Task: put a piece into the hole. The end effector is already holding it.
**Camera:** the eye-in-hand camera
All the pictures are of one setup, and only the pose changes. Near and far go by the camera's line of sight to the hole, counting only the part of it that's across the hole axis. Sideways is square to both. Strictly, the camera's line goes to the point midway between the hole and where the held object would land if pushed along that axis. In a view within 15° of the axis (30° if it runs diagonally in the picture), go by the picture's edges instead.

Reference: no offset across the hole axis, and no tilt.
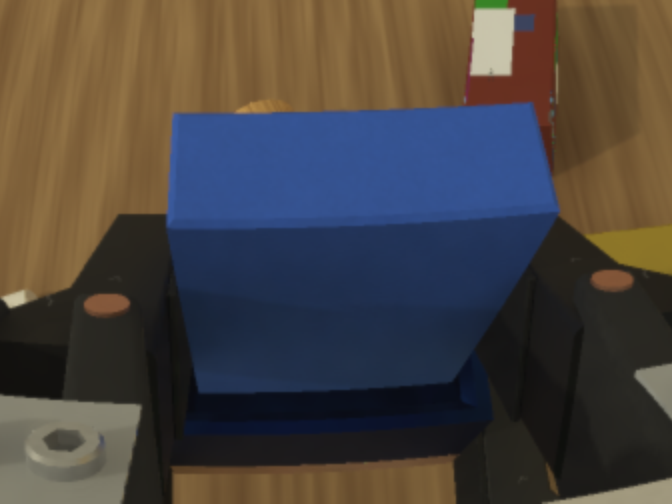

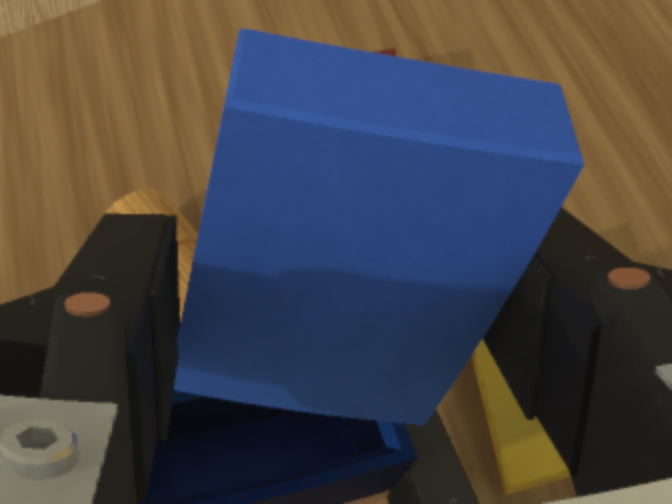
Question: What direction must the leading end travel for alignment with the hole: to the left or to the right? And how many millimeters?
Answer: Left, 5.1 mm

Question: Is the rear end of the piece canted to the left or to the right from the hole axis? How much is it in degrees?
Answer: Right, 5°

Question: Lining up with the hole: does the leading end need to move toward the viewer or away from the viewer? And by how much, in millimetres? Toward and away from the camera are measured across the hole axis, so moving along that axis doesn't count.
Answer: Toward, 2.0 mm

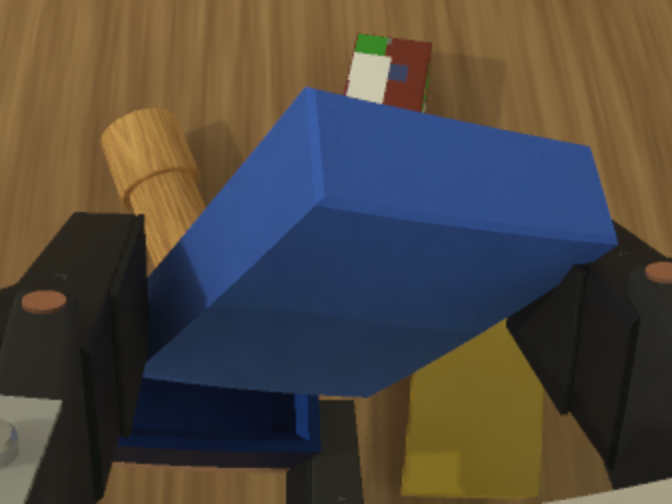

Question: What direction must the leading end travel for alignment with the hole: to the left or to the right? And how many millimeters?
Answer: Left, 7.2 mm

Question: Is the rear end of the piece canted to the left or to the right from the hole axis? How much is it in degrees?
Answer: Right, 14°

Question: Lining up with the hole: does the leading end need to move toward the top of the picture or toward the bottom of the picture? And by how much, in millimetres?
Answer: Up, 1.8 mm

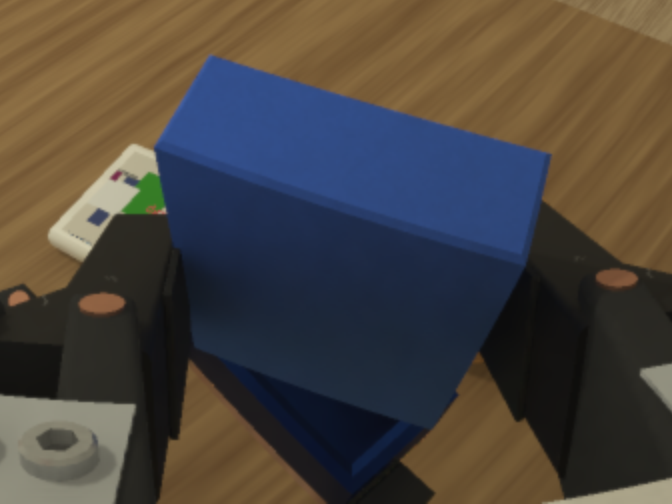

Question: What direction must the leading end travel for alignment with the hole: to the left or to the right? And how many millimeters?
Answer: Left, 3.6 mm

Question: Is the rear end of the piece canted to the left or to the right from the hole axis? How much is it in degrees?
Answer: Left, 1°

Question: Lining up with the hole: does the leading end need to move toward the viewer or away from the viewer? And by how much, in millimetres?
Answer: Away, 8.1 mm

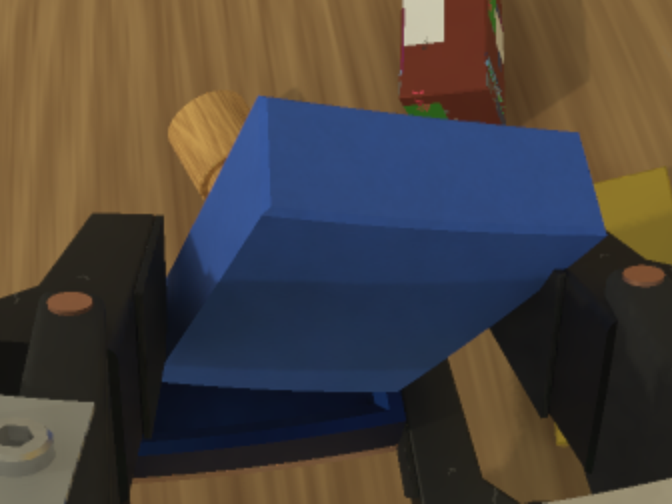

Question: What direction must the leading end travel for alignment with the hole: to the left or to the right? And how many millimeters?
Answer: Left, 7.6 mm

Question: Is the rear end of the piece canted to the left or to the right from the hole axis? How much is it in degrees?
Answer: Right, 21°

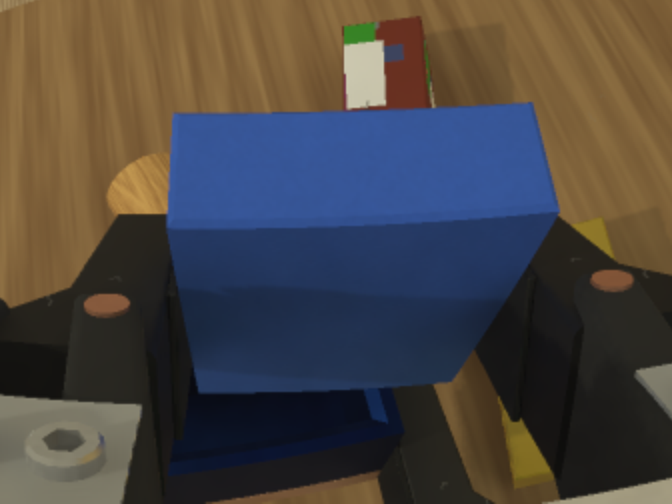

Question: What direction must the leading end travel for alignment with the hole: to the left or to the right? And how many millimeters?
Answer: Left, 13.9 mm

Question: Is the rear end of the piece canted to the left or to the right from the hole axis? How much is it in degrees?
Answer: Left, 1°

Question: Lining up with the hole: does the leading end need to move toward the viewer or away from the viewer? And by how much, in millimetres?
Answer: Toward, 4.8 mm

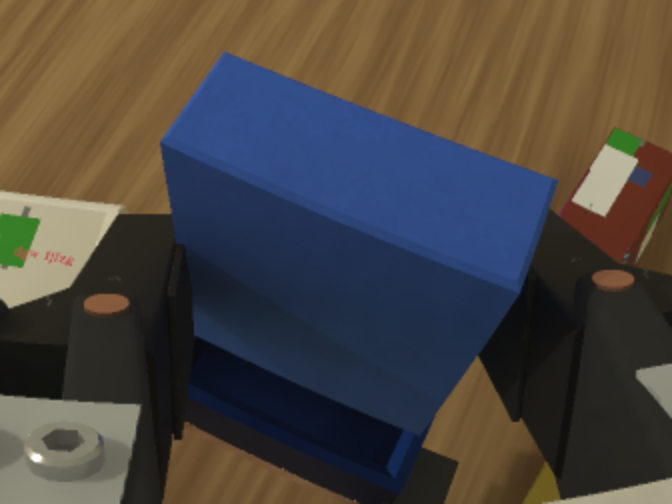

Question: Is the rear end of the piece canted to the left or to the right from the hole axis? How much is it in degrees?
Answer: Left, 6°

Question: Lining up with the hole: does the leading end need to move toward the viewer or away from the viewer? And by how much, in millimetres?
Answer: Away, 2.7 mm

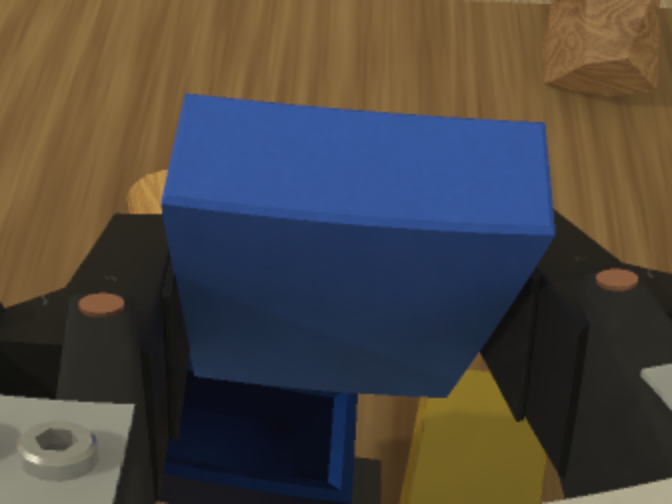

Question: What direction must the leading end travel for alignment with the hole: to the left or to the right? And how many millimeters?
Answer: Left, 6.9 mm

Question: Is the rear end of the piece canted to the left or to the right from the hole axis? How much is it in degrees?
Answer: Left, 16°

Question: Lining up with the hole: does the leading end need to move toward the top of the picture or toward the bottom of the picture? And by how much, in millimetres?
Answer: Down, 1.9 mm
